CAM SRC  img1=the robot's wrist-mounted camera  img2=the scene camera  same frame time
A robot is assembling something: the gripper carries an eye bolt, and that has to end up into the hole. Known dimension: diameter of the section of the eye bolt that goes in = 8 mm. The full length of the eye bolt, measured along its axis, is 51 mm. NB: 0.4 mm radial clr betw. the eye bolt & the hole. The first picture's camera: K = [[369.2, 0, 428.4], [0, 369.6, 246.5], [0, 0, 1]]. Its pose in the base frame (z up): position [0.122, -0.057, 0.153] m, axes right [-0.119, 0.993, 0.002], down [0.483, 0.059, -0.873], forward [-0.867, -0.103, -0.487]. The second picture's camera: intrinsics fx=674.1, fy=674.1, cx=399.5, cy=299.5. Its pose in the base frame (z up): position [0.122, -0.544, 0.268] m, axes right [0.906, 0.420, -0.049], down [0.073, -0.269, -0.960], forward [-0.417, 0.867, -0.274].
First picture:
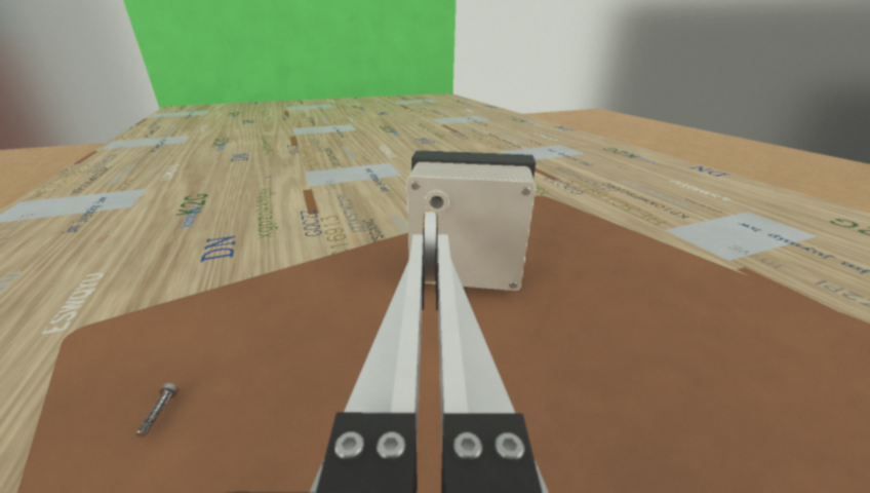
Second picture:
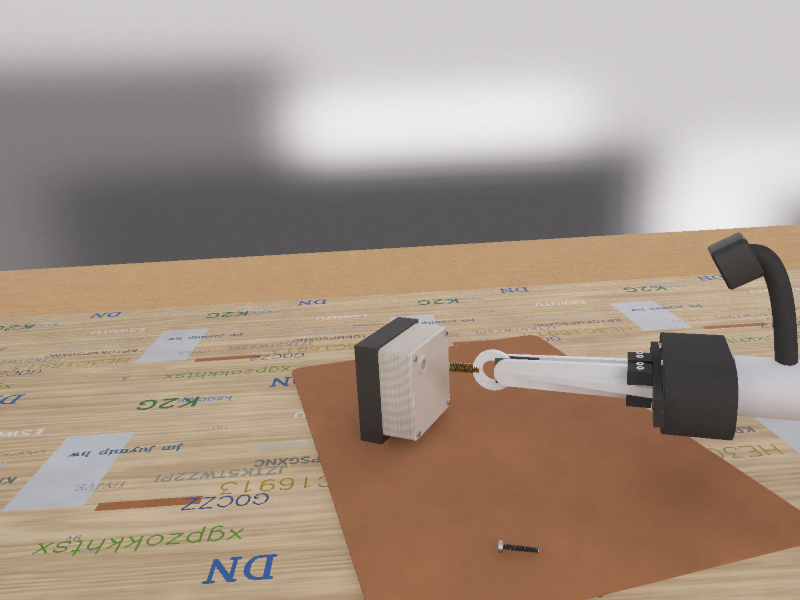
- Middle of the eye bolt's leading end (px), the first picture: (430, 216)
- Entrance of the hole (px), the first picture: (436, 202)
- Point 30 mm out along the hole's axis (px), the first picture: (429, 224)
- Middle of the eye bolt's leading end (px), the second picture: (449, 366)
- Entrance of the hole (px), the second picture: (424, 364)
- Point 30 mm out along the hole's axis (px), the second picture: (458, 369)
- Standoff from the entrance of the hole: 22.7 mm
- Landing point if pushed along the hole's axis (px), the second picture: (423, 363)
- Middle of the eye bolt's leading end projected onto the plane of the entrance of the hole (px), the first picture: (435, 200)
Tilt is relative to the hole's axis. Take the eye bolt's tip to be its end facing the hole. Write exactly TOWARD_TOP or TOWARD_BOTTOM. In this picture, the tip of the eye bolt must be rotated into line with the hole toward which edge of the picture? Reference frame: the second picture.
TOWARD_TOP
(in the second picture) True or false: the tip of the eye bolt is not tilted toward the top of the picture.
True
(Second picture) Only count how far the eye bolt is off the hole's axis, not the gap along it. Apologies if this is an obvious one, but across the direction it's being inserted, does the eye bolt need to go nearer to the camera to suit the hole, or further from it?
further
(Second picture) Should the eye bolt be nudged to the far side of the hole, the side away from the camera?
Yes
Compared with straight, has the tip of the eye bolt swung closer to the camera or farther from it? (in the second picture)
closer
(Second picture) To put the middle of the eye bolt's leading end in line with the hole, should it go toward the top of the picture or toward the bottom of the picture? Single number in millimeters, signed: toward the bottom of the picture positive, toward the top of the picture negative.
0.9
